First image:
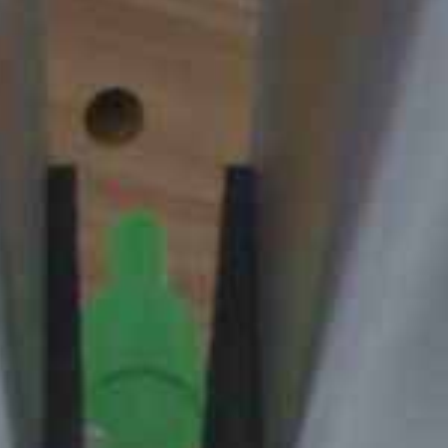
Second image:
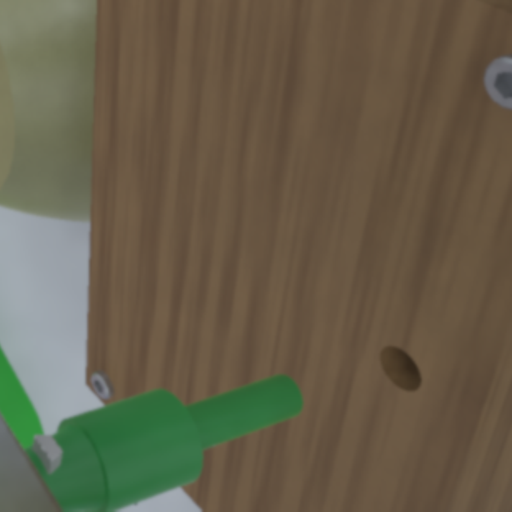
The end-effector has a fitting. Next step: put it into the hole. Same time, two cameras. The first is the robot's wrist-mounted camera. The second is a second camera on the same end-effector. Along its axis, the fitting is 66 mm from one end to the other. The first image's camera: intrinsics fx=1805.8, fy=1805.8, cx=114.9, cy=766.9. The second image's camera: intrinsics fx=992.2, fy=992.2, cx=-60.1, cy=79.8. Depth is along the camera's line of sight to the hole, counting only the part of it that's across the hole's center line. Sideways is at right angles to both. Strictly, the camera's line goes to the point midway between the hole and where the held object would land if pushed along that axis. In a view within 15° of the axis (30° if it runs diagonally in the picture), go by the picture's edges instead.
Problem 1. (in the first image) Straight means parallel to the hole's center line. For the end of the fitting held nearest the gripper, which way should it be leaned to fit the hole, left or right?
right

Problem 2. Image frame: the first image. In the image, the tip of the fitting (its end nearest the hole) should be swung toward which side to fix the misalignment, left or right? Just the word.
left

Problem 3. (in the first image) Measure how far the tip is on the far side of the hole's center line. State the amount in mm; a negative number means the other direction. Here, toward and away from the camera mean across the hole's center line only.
5

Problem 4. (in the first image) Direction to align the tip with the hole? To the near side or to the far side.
near side
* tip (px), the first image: (136, 237)
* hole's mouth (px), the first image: (114, 118)
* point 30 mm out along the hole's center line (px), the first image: (183, 292)
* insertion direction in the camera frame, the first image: [-0.16, -0.67, 0.72]
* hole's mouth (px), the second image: (400, 368)
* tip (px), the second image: (288, 394)
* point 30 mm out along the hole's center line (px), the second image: (187, 498)
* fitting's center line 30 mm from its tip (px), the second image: (49, 478)
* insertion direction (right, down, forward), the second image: [0.87, -0.30, 0.40]
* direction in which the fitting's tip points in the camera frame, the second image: [0.90, -0.14, 0.41]
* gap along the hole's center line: 12 mm
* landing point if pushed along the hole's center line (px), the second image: (362, 350)
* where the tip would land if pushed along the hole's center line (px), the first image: (113, 175)

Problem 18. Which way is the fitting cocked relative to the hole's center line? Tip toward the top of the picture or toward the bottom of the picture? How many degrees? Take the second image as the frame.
down, 8°

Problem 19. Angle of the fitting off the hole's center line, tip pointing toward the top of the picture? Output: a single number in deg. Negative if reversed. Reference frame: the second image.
-8

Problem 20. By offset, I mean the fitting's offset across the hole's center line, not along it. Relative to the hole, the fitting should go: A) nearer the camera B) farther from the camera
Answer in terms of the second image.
A
